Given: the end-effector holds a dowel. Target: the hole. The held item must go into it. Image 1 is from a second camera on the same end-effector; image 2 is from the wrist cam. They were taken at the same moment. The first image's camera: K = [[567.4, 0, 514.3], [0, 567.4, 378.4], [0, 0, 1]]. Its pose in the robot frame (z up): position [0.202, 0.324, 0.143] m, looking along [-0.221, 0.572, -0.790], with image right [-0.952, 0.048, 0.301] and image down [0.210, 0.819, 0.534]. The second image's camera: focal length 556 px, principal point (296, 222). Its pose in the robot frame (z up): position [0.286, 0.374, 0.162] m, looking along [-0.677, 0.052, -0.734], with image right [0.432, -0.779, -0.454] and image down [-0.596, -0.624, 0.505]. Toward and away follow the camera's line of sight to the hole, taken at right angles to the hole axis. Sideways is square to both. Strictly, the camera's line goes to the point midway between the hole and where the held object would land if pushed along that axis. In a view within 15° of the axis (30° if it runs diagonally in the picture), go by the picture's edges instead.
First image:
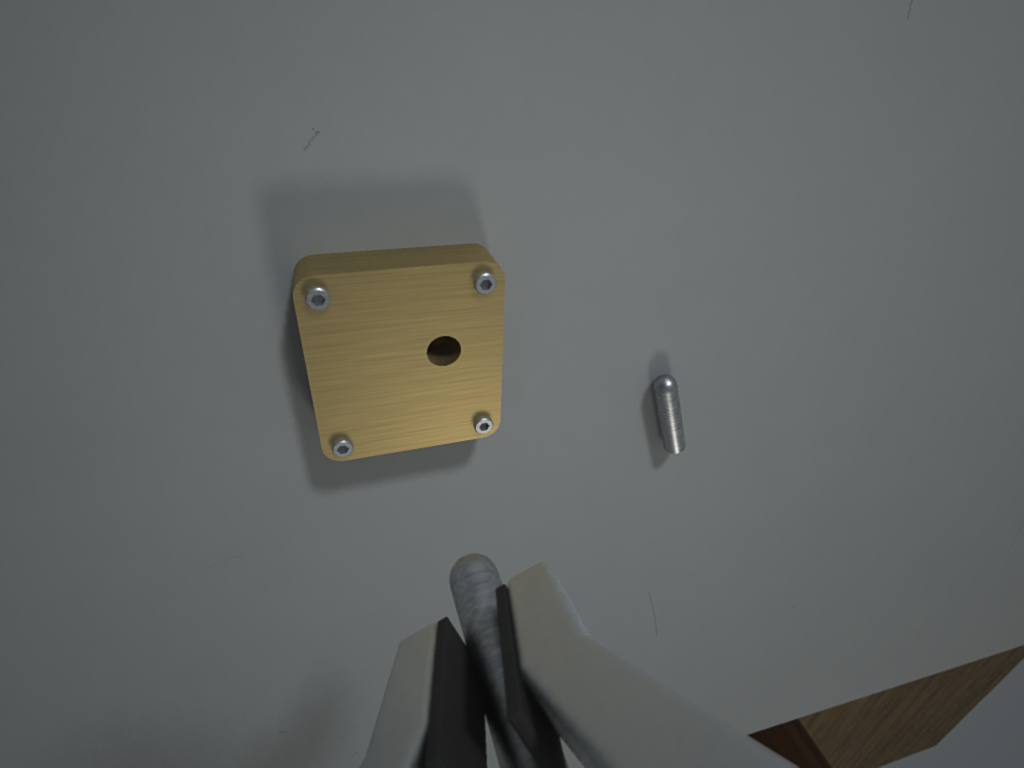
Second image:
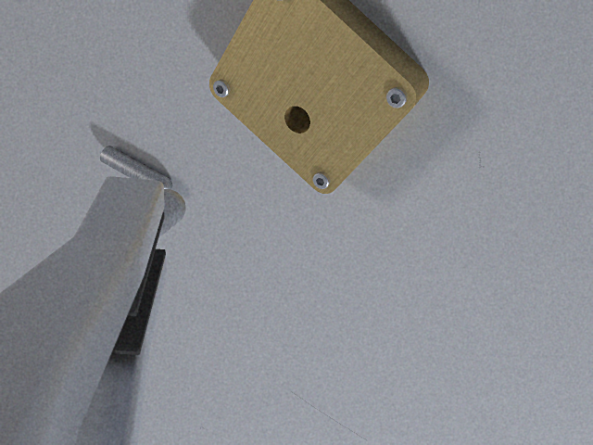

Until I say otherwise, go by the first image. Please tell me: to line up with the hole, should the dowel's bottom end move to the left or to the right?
right
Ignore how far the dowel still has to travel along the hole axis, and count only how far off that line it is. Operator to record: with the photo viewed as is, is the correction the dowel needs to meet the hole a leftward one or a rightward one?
Rightward
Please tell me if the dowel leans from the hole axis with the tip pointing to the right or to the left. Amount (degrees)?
left, 1 degree
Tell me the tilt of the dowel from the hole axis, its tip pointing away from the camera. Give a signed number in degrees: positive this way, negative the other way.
-3
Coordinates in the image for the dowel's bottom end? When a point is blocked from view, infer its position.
(467, 559)
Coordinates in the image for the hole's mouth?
(444, 351)
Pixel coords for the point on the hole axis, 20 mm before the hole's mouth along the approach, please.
(460, 392)
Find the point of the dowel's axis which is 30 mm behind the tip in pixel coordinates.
(527, 745)
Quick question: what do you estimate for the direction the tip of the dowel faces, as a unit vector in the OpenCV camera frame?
[-0.32, -0.57, 0.76]
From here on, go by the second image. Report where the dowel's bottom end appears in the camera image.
(178, 199)
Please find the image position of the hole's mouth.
(297, 119)
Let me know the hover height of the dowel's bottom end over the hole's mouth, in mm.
67.2 mm
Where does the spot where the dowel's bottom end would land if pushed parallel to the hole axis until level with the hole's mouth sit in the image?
(310, 96)
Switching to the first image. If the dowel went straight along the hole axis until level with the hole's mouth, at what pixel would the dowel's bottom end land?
(407, 359)
